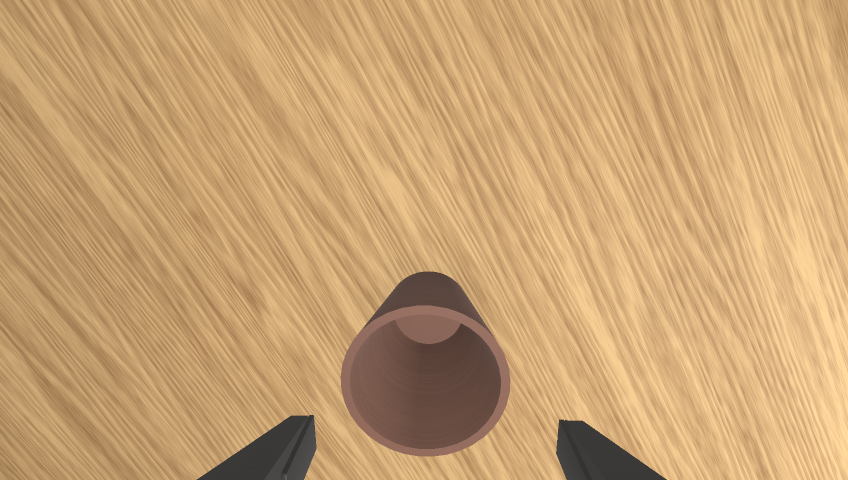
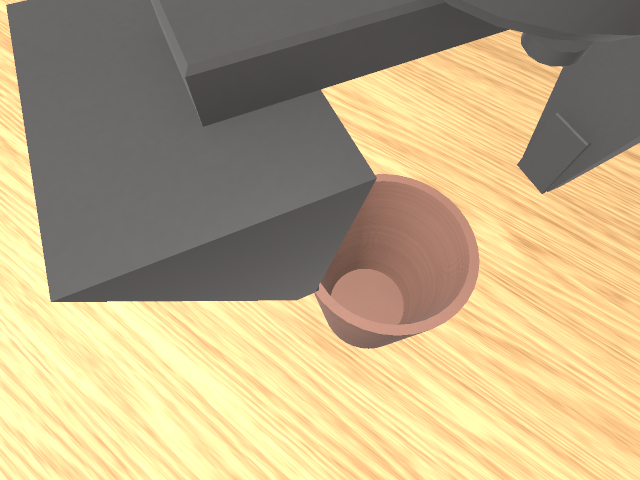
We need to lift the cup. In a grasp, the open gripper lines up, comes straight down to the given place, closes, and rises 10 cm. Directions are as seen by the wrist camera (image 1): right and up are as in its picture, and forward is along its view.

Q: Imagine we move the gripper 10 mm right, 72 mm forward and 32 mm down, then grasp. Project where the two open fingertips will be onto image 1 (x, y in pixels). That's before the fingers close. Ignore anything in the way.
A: (382, 422) and (523, 424)

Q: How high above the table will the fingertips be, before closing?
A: 47 mm

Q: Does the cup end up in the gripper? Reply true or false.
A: false
